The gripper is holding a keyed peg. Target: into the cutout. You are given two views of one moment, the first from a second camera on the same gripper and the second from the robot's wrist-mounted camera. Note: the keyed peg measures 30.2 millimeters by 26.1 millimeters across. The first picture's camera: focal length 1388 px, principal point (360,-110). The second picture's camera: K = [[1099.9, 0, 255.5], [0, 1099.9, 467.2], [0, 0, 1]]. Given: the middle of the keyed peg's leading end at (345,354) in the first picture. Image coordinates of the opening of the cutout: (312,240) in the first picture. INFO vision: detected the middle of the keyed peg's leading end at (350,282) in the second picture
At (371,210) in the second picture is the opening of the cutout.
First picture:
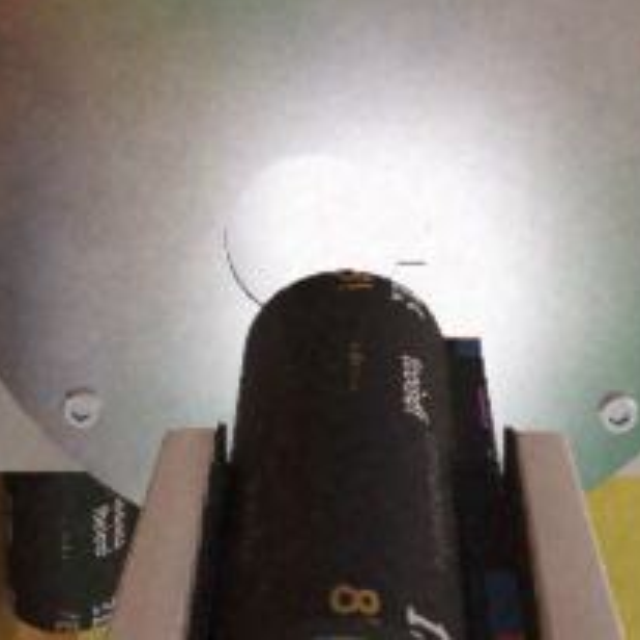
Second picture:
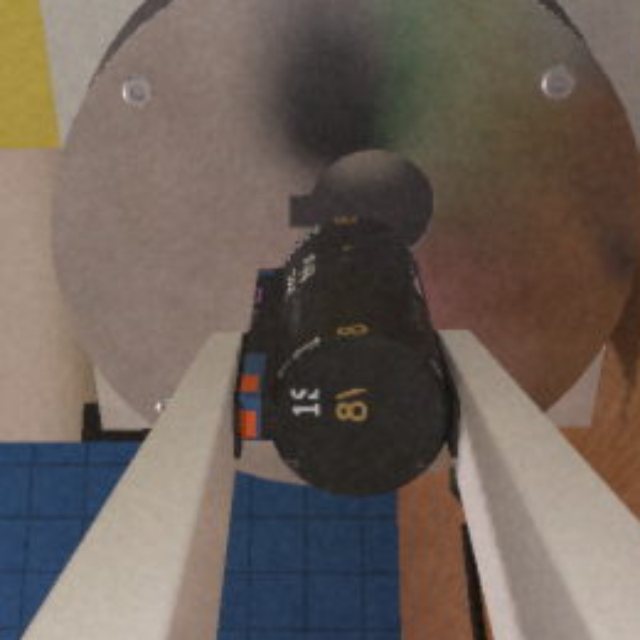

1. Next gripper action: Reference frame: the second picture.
Tilt the keyed peg's tail end 9° to the far side, pivoting on its tip. Shift the keyed peg 5.3 mm right and 2.1 mm to the far side. Then slide it straight in.
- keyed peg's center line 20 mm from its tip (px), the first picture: (344,460)
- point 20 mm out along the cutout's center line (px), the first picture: (306,296)
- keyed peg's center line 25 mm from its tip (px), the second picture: (353,334)
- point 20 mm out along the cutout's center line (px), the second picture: (375,254)
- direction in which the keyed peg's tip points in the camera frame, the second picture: [0.05, -0.49, 0.87]
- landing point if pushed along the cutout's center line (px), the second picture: (345,204)
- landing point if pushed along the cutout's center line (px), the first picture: (348,250)

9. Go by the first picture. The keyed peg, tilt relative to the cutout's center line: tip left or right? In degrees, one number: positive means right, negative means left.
-1

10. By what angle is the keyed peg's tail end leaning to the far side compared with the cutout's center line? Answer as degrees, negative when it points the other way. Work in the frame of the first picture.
9

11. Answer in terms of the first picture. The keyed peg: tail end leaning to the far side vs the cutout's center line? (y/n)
yes
